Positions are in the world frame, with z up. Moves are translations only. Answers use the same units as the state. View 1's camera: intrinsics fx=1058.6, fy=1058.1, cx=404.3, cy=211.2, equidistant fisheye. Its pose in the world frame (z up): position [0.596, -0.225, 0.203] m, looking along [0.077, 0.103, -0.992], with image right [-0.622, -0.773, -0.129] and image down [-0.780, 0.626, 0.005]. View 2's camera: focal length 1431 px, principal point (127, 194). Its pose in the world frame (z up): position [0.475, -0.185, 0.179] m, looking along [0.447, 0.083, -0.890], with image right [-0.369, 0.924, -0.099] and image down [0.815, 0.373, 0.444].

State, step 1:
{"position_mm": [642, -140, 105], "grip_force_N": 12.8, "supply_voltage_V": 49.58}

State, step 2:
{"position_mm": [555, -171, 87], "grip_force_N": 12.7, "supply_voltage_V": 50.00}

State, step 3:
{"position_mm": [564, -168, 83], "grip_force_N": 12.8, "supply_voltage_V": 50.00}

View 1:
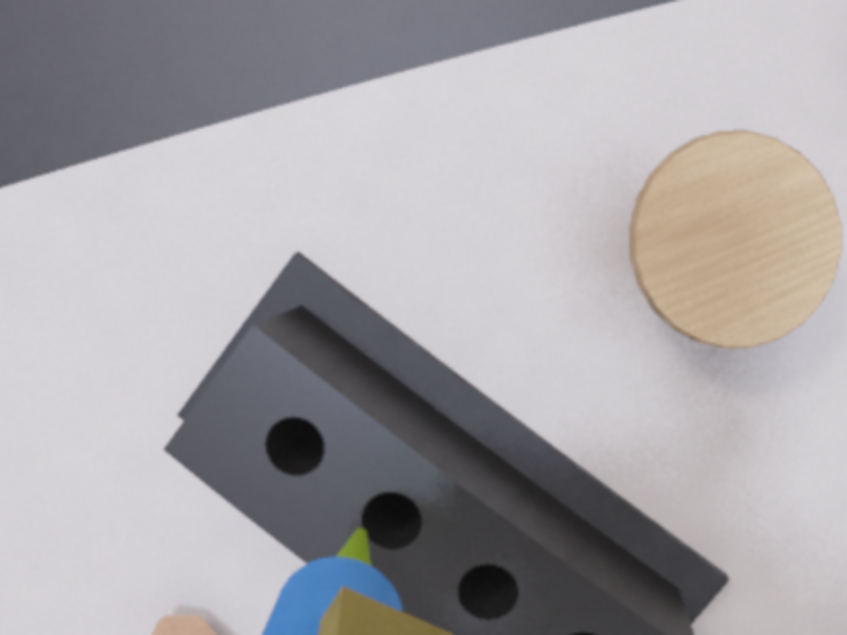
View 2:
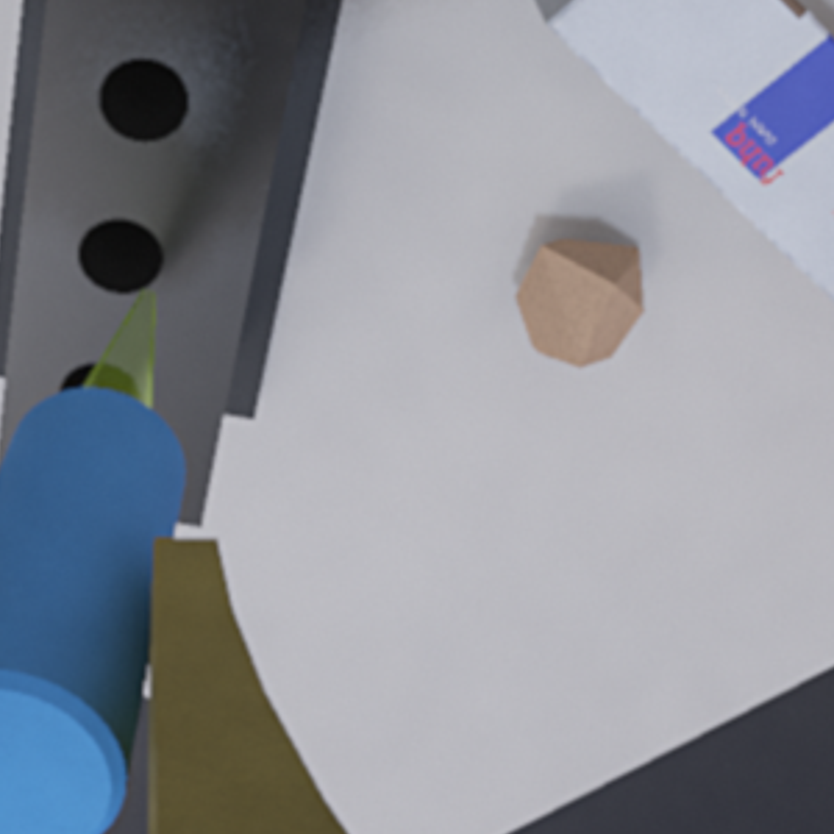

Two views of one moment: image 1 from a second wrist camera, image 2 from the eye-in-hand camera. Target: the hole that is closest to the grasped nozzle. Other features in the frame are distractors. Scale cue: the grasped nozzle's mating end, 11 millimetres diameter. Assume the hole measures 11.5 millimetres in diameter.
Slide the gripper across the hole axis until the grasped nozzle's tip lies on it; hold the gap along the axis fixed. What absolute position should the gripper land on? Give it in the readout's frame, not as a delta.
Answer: [562, -173, 83]
